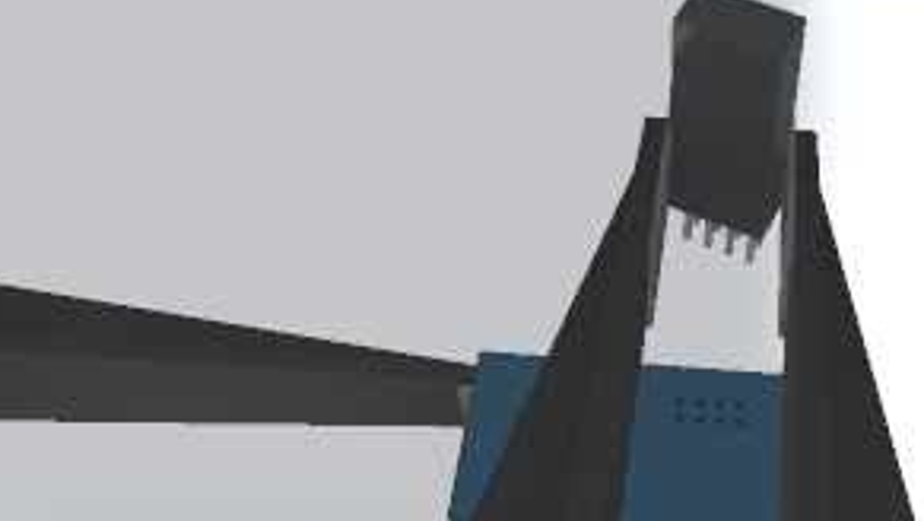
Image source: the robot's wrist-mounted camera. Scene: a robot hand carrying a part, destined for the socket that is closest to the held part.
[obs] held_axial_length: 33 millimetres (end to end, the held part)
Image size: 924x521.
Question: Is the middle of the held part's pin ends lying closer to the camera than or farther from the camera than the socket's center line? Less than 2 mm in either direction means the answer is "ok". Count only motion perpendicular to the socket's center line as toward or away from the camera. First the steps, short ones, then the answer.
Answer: Tip at (722, 241), socket at (710, 411)
Gap along the axis ≈ 27.9 mm
Pushed straight in, it lands at (712, 377)
Its miss has a component of 33.9 px farther from the camera
Scale that way ≈ 6.54 px/mm
Offset = 33.9 / 6.54 = 5.2 mm
Final answer: Farther

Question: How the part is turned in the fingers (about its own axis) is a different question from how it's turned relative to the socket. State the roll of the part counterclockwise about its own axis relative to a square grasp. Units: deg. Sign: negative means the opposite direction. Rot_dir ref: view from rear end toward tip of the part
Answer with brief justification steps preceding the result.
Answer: Across its tip, its midline runs from (688, 228) to (756, 253)
Square in the fingers, that would run from (685, 238) to (759, 244)
So it's rolled about 20° clockwise
Final answer: -20

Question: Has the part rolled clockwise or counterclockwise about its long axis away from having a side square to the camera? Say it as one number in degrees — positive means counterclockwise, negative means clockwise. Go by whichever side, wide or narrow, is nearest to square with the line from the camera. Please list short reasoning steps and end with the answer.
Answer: Across its tip, its midline runs from (688, 228) to (756, 253)
Square to the camera, that would run from (685, 238) to (759, 244)
So it's rolled about 20° clockwise
Final answer: -20

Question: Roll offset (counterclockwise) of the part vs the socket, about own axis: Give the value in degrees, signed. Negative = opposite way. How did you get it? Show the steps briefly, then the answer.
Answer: Across its tip, its midline runs from (688, 228) to (756, 253)
Matched to the socket, that would run from (685, 238) to (759, 244)
So it's rolled about 20° clockwise
Final answer: -20
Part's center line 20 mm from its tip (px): (732, 116)
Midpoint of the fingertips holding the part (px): (729, 148)
